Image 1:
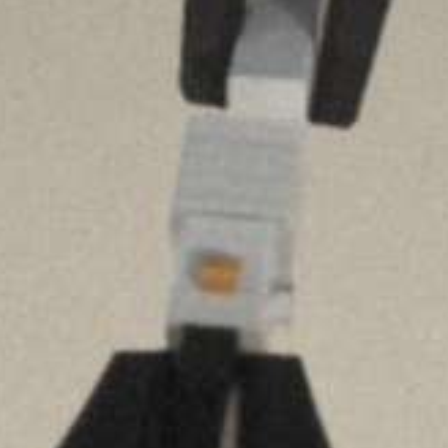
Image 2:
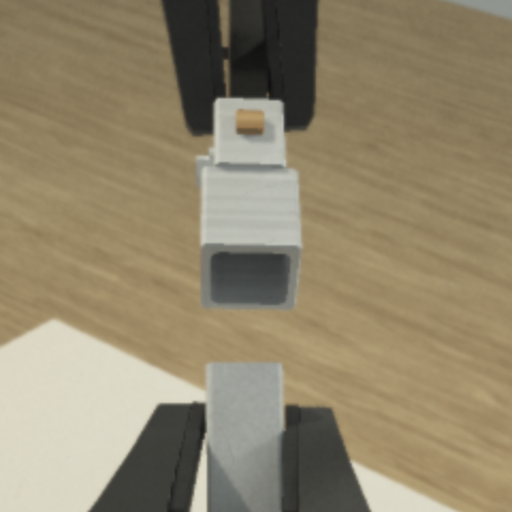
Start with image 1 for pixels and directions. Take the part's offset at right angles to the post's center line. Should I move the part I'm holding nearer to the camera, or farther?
I should move it farther.
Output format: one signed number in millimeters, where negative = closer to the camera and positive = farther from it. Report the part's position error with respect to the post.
-2.3
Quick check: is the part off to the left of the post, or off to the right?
It's off to the left.
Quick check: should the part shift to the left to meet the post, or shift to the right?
It should shift to the right.
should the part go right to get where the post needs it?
yes
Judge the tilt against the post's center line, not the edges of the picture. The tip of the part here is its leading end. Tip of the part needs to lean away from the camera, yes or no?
Yes
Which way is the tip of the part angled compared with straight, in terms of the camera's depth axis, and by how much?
Toward the camera, 18.3°
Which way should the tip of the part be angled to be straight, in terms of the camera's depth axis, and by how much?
Away from the camera, 18.3°
